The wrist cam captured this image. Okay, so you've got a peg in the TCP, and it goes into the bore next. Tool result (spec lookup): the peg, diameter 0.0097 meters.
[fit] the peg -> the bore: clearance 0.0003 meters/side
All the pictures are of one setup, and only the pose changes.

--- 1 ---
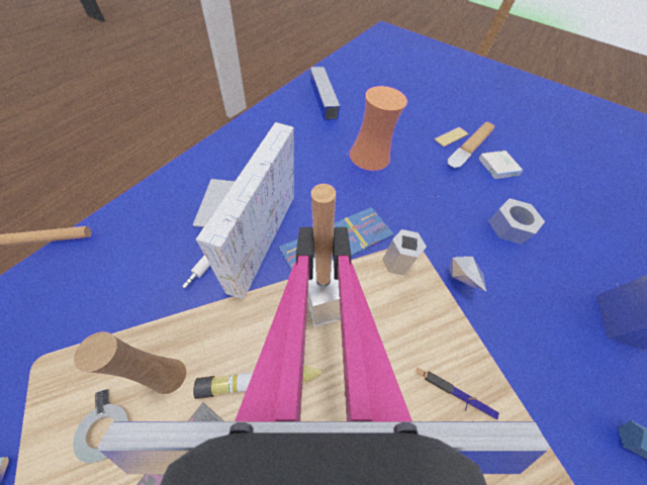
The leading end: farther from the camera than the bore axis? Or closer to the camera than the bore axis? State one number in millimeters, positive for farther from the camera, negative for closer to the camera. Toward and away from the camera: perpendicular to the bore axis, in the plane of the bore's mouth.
-2.3
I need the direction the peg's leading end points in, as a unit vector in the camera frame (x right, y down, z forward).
[0.00, 0.52, 0.86]
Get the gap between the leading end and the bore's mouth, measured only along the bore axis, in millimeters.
9.8 mm

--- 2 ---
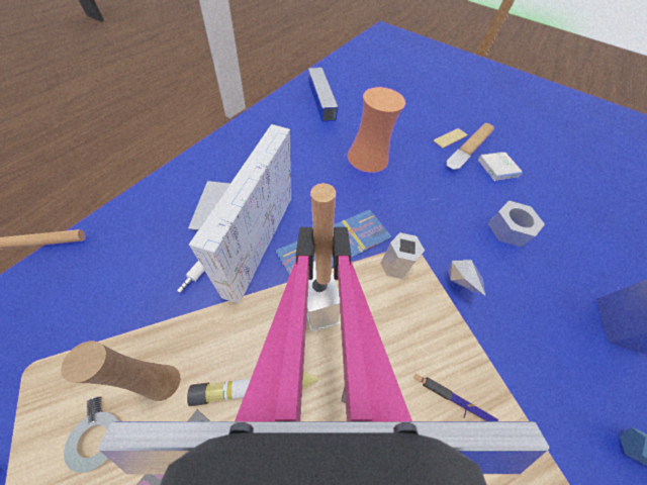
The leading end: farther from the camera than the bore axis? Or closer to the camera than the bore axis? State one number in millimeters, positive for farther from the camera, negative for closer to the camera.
+1.5
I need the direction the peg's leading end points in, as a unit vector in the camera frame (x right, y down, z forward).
[0.00, 0.52, 0.85]
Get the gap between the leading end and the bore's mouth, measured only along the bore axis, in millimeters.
8.6 mm

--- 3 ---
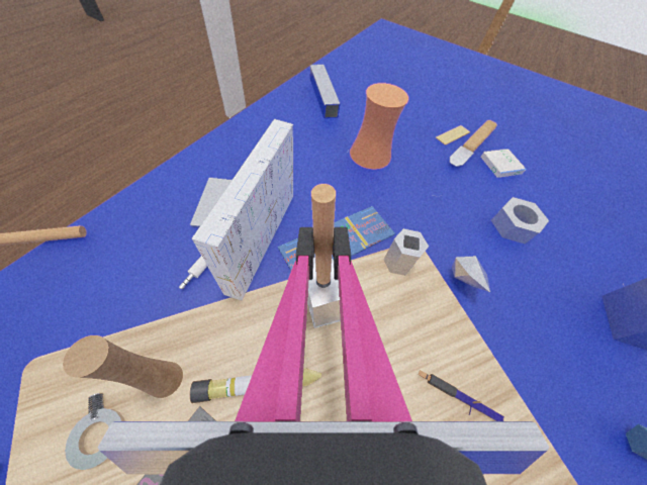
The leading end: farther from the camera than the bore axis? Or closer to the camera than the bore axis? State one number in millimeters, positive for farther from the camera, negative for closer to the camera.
0.0
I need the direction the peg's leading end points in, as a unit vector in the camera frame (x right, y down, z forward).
[0.00, 0.52, 0.86]
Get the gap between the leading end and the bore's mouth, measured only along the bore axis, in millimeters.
5.3 mm

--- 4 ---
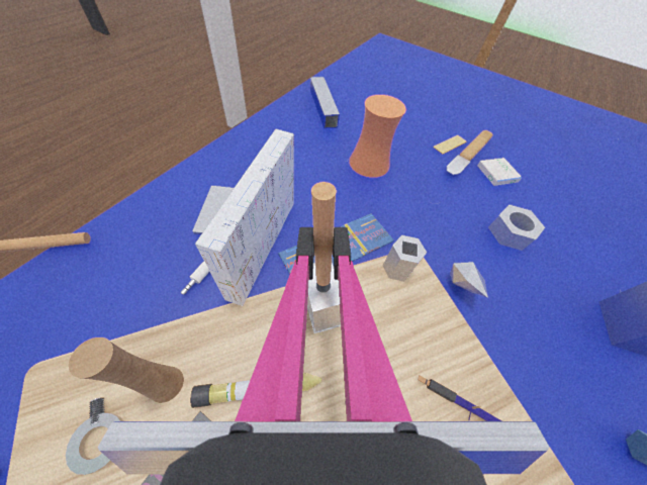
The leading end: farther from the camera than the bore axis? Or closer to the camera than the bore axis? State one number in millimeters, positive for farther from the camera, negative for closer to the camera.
0.0
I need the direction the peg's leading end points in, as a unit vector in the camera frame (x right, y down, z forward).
[0.00, 0.54, 0.84]
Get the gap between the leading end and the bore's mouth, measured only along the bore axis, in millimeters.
10.2 mm

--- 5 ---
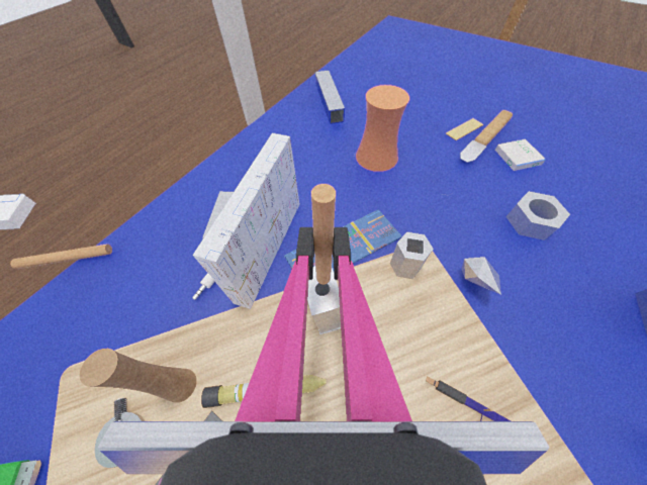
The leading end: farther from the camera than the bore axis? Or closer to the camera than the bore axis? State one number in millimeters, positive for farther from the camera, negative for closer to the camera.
+2.8
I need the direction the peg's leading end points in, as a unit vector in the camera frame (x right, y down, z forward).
[0.00, 0.52, 0.86]
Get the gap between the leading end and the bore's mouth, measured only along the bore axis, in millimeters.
11.3 mm

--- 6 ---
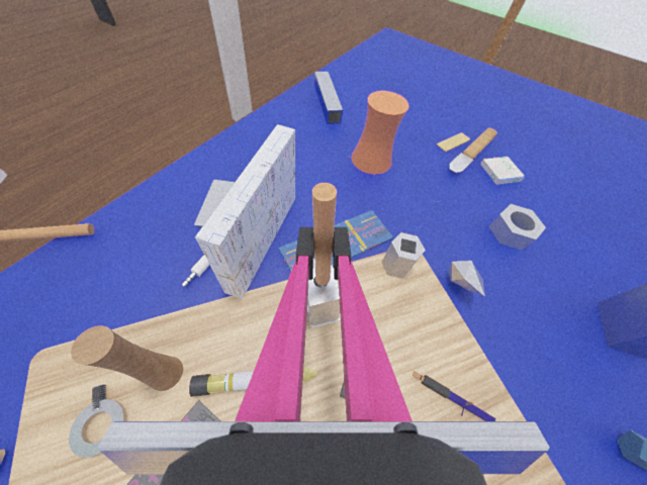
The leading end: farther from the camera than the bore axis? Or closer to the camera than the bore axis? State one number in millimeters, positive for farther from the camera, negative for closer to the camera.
-3.2
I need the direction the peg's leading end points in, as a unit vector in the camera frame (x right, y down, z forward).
[-0.01, 0.53, 0.85]
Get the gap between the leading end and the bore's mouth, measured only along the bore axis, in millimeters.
11.0 mm
